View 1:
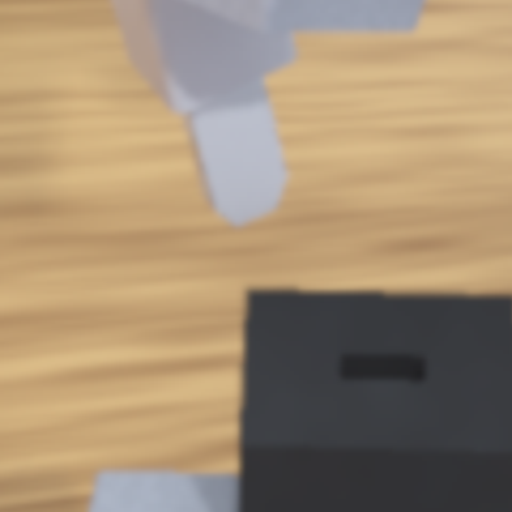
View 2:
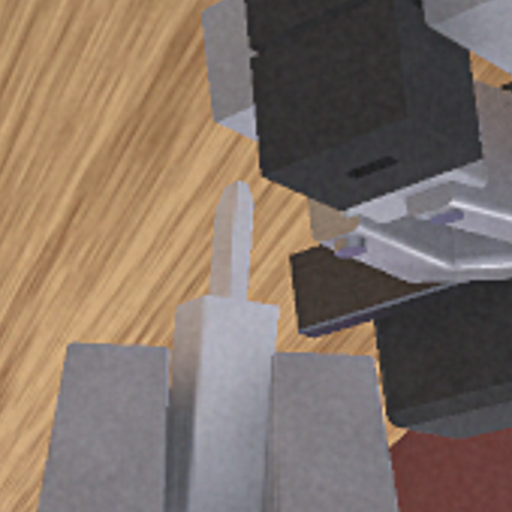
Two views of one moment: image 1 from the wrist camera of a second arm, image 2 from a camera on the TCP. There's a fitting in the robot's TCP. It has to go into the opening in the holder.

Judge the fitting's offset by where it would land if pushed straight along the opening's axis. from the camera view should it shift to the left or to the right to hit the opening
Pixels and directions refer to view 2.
to the right
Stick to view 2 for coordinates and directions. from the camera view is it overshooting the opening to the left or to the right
to the left
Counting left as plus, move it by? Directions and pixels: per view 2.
-13.6 mm
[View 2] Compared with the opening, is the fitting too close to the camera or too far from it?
Too close
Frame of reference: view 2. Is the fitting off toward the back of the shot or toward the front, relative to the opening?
Toward the front
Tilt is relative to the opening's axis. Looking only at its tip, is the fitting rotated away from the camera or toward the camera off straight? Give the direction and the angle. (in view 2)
Toward the camera, 7°
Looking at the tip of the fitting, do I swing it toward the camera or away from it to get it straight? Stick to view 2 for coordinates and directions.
Away
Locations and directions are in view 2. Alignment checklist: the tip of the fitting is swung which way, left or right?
right
